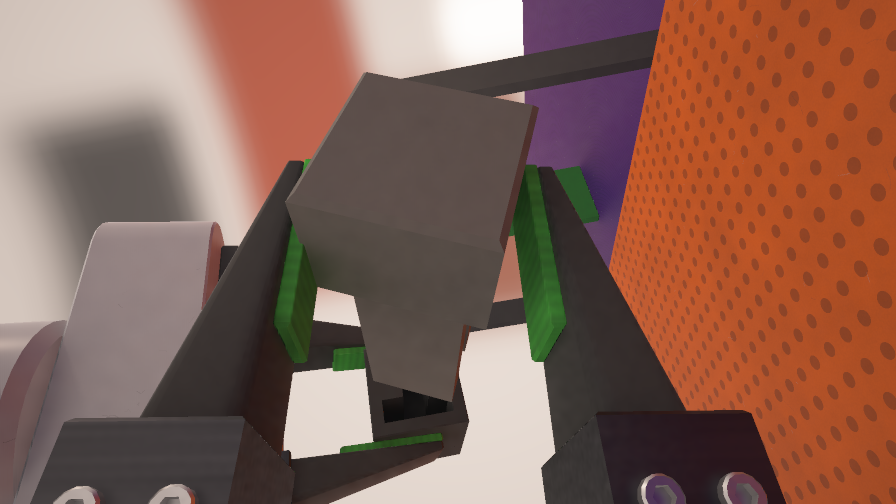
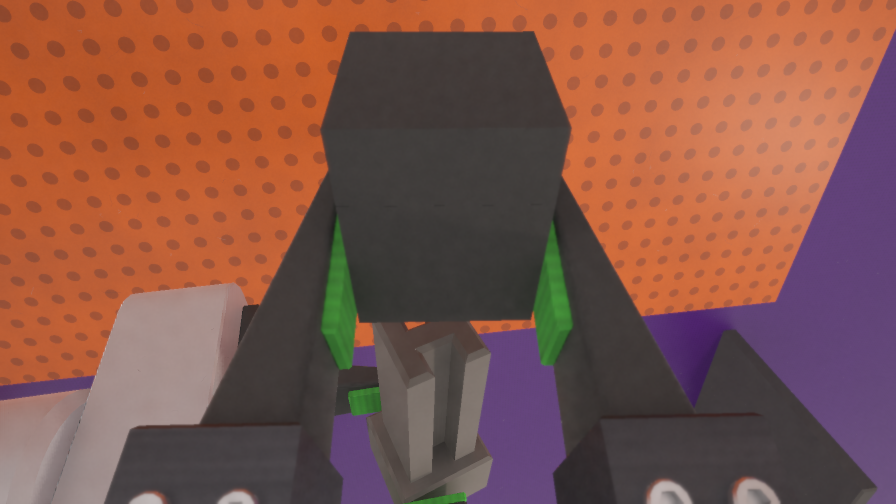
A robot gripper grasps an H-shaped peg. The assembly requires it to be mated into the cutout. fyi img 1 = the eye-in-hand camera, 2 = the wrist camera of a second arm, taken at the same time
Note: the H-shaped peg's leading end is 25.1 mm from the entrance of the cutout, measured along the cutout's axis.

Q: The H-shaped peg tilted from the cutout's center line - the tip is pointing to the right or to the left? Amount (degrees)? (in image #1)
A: 1 deg right
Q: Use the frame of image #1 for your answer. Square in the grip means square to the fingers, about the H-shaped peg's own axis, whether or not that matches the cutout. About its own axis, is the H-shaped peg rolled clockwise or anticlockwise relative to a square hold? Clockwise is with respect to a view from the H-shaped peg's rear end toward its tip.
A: clockwise
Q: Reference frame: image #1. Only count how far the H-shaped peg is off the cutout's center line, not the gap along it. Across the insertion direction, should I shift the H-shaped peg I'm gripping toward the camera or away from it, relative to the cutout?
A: I should shift it away from the camera.
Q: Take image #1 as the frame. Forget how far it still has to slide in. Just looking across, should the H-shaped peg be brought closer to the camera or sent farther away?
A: farther away
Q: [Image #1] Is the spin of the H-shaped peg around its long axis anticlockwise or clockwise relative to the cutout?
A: clockwise
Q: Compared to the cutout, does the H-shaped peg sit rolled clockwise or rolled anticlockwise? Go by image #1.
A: clockwise
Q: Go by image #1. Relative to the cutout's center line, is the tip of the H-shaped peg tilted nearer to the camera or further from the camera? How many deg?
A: 2 deg further
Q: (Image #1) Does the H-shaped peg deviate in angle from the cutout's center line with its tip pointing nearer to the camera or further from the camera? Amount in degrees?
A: 2 deg further
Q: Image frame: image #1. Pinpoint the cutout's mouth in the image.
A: [414, 383]
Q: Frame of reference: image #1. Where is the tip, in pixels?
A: [423, 356]
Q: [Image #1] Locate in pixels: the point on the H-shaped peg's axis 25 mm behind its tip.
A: [423, 310]
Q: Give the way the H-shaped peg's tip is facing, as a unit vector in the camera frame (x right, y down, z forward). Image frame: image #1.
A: [-0.04, 0.57, 0.82]
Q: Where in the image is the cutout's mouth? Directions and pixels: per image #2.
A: [443, 261]
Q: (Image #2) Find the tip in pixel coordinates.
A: [429, 332]
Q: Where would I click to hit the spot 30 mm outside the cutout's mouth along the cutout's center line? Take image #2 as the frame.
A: [443, 351]
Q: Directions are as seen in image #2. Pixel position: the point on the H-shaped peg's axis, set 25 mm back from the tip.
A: [428, 390]
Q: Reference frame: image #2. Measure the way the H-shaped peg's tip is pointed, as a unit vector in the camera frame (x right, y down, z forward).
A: [0.04, -0.72, -0.69]
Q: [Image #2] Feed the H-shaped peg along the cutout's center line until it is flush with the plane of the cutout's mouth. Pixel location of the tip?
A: [427, 254]
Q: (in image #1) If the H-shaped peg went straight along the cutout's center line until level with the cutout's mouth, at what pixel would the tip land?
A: [422, 391]
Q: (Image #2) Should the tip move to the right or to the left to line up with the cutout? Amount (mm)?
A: 3.0 mm right
